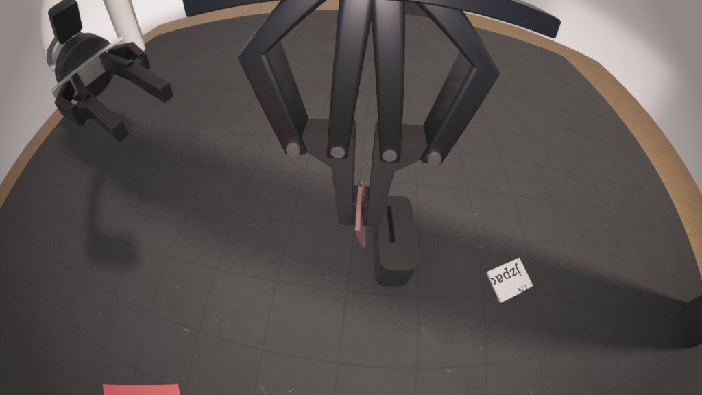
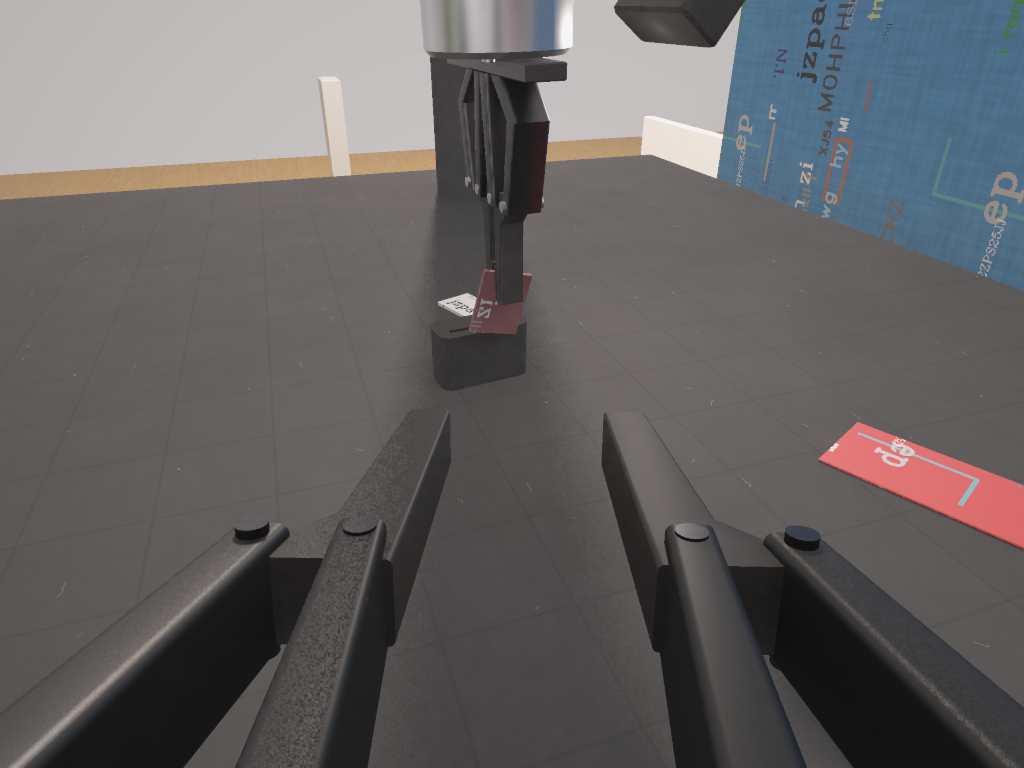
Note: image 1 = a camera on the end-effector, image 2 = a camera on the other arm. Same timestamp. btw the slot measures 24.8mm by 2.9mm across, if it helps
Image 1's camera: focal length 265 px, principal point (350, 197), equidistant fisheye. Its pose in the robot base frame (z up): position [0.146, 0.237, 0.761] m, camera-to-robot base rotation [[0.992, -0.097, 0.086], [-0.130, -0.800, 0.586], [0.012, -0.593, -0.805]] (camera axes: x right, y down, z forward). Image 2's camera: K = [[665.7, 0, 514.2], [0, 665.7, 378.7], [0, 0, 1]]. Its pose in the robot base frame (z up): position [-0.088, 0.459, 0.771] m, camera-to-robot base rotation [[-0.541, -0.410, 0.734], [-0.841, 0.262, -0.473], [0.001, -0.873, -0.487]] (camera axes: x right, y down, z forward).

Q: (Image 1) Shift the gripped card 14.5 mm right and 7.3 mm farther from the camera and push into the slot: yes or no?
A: No. Tilt the gripped card's top 4 deg right and 14 deg farther from the camera, pivoting on its lower end. Turn it 5 deg counterclockwise, as seen from its top. Then make that move, and push it straight in.
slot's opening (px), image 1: (390, 222)
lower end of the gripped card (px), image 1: (363, 226)
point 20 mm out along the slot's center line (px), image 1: (395, 202)
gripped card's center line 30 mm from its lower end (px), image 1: (359, 206)
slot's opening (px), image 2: (472, 327)
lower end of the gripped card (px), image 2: (492, 332)
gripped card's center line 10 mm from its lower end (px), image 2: (497, 314)
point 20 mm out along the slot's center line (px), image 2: (471, 289)
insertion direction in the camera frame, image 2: [0.00, 0.87, 0.49]
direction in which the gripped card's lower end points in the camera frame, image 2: [-0.25, 0.83, 0.49]
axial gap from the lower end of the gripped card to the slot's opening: 2.9 mm
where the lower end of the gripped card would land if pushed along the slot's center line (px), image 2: (492, 337)
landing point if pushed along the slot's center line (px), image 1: (363, 229)
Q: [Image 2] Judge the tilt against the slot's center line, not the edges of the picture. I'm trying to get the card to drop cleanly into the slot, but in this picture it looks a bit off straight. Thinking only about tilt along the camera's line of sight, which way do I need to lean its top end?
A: Away from the camera
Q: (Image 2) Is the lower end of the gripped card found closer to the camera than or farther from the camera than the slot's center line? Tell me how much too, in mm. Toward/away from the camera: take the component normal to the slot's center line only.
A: closer, 13.0 mm
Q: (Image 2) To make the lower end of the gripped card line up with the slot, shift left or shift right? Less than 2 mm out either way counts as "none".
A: left
